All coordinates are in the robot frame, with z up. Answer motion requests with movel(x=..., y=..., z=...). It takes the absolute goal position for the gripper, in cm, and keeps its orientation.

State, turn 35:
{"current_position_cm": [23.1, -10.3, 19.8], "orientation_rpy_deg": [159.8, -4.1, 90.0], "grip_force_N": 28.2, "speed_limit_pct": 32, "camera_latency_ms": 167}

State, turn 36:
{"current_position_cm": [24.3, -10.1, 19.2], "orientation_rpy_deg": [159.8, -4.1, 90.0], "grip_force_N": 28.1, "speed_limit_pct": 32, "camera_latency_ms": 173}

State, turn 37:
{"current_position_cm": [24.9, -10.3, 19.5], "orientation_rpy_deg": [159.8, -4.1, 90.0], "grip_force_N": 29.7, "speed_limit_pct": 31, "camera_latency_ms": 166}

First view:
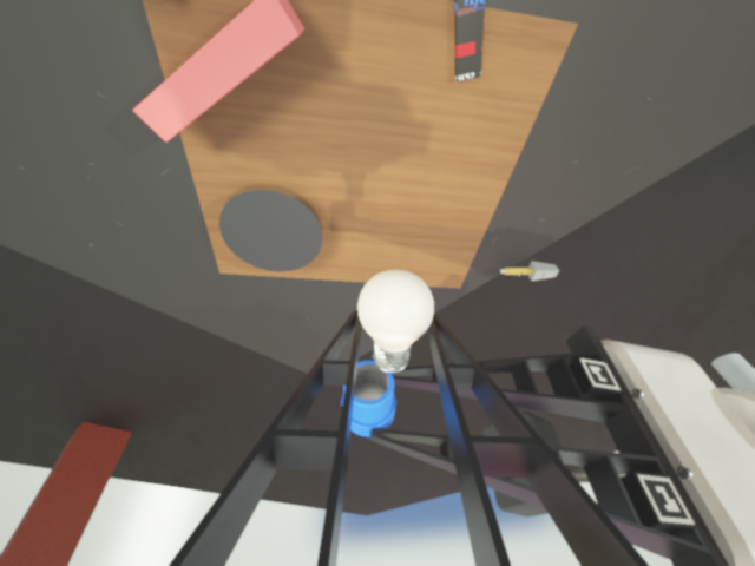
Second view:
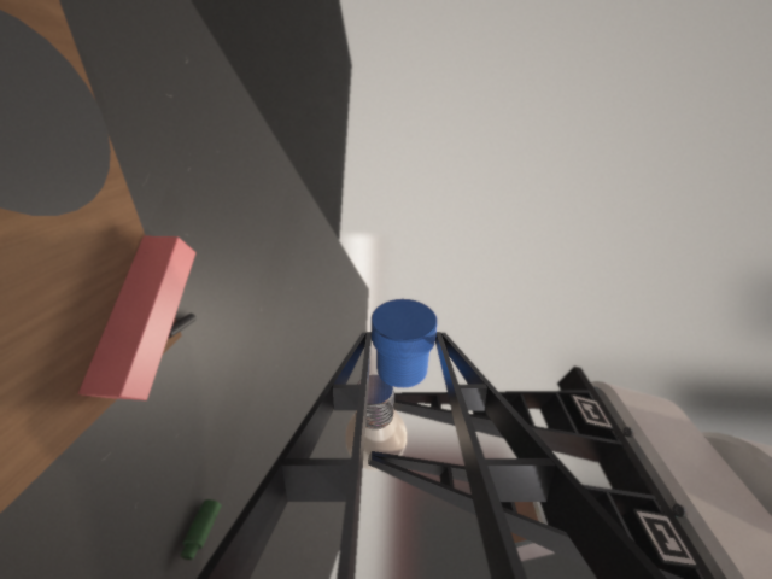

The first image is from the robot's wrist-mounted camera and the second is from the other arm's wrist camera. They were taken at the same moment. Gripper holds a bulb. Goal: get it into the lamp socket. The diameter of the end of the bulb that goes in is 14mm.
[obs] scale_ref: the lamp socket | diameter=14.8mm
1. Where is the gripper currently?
[24.9, -10.3, 19.5]
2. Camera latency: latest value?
166 ms
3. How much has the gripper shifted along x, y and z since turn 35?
[1.8, 0.0, -0.3]
